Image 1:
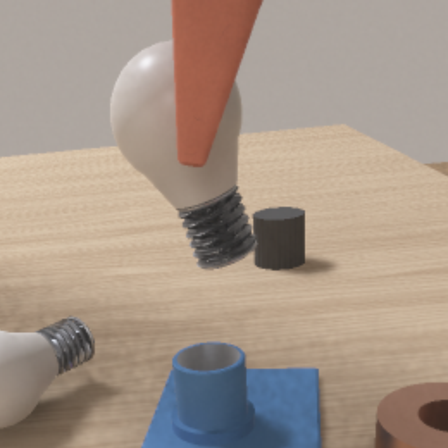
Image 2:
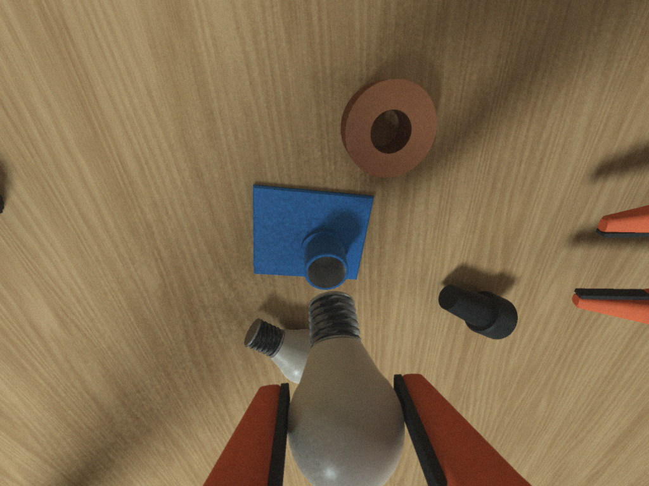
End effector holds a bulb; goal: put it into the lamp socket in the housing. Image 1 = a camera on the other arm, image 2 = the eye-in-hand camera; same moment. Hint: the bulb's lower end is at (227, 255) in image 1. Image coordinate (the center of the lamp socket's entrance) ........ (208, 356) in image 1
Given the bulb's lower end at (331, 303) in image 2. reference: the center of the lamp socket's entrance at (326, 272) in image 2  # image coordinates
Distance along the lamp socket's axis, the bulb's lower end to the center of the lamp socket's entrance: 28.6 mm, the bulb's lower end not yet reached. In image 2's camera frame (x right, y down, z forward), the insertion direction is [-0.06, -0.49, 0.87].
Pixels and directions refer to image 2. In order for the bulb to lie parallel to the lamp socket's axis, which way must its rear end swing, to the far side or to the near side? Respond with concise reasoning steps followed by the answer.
Leading end at (331, 303)
30 mm back along its center line: (342, 394)
If it were straight, that would be at (340, 380)
The difference has a component of 18.8 px to the far side
At about 2.21 px/mm, that's 18.8 / 2.21 = 8.5 mm
Its rear end leans asin(8.5 / 30) = 16° that way, so its leading end points to the near side
Answer: near side
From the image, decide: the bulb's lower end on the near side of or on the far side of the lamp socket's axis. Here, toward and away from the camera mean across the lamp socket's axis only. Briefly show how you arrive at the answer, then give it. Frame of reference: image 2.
Image 2: leading end at (331, 303), lamp socket at (326, 272)
Image 1: leading end at (227, 255), lamp socket at (208, 356)
Let g be the gap along the axis, d the offset away from image 2's camera, and s the offset to the right in image 2
s ≈ 0.5 mm
In image 2 it looks 11.1 mm out along the axis: 0.59 g + 0.81 d = 11.1
In image 1 it looks 25.9 mm out along the axis: 0.91 g - 0.02 d - 0.42 s = 25.9
Solving: g = 28.5 mm, d = -7.1 mm
Answer: near side
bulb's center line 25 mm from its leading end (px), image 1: (193, 162)
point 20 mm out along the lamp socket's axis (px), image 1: (203, 289)
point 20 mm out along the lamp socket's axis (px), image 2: (329, 302)
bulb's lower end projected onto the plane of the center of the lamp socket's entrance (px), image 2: (326, 260)
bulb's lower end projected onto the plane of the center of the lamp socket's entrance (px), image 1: (233, 354)
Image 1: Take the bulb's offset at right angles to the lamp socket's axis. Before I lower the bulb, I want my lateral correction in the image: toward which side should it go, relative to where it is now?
The left.
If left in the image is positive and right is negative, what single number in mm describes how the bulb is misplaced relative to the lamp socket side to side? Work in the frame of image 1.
-7.0 mm
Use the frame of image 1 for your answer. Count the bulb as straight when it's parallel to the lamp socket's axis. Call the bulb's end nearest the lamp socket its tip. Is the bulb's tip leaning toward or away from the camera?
It's leaning away from the camera.
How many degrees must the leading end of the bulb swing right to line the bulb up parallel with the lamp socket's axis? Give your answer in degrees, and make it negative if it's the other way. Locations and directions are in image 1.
-16
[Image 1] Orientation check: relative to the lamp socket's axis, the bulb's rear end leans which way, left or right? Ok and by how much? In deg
16° left
